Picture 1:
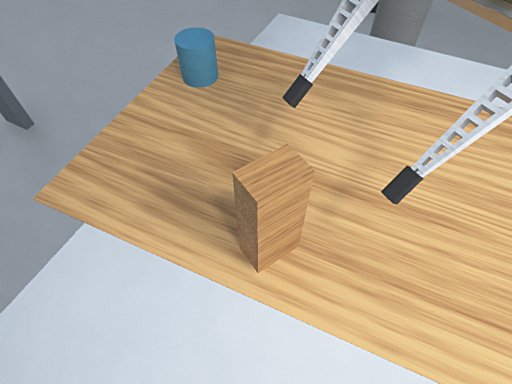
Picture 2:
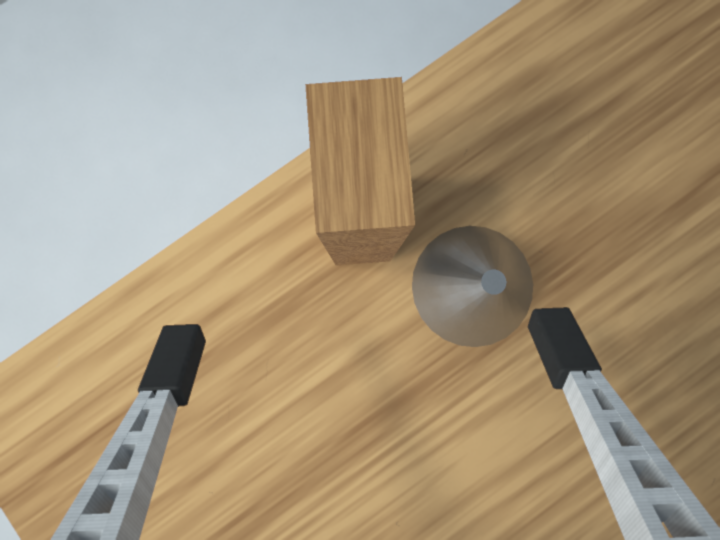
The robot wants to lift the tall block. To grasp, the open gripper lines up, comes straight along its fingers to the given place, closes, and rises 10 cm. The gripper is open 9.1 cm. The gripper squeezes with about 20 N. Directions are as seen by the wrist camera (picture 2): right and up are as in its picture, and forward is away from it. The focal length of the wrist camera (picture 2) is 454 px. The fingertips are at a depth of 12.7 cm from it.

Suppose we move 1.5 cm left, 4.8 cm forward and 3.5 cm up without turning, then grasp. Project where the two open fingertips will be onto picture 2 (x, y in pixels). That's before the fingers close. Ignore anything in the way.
(208, 224) and (443, 214)

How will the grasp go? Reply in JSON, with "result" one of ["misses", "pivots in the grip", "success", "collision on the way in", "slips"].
{"result": "success"}

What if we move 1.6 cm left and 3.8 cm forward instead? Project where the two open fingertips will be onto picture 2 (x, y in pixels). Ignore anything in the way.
(196, 318) and (446, 306)

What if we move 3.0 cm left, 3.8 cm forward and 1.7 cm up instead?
(156, 272) and (406, 261)

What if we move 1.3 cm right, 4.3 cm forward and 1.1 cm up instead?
(277, 286) and (520, 275)

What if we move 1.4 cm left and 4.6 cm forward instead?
(207, 315) and (447, 305)

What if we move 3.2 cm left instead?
(88, 332) and (414, 317)

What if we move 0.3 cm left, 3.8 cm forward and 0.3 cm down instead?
(230, 326) and (480, 315)
